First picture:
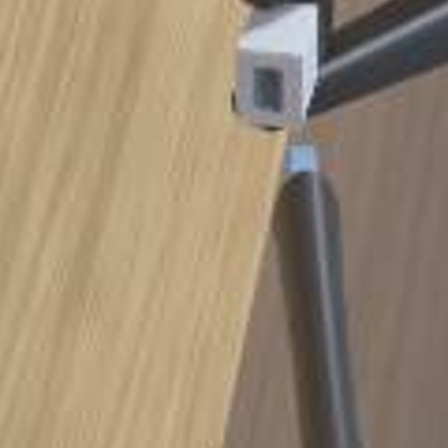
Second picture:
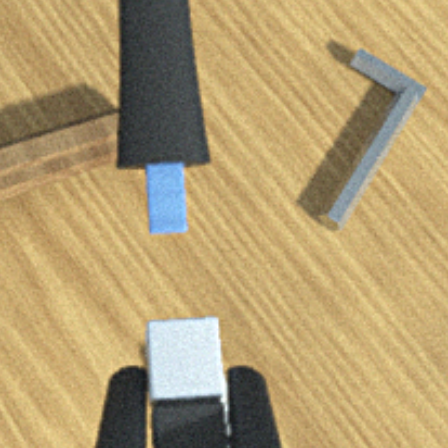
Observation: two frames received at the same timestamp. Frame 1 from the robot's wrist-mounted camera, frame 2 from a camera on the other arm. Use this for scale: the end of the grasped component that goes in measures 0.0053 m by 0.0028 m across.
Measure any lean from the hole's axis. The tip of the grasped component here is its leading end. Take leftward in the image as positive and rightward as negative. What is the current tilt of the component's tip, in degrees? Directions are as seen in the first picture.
14°
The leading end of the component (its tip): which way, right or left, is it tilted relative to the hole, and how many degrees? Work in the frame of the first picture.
Left, 14°
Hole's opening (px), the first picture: (268, 90)
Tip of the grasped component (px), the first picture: (300, 167)
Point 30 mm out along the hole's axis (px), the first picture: (208, 262)
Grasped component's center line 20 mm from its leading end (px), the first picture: (314, 291)
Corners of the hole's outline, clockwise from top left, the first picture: (253, 68), (282, 70), (282, 113), (254, 110)
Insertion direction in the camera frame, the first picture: [0.16, -0.51, 0.84]
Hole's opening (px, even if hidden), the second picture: (180, 324)
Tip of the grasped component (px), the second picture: (168, 232)
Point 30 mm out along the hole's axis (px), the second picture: (165, 129)
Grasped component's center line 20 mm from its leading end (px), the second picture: (159, 93)
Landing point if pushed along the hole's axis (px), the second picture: (174, 314)
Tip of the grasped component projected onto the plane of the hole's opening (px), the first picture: (319, 104)
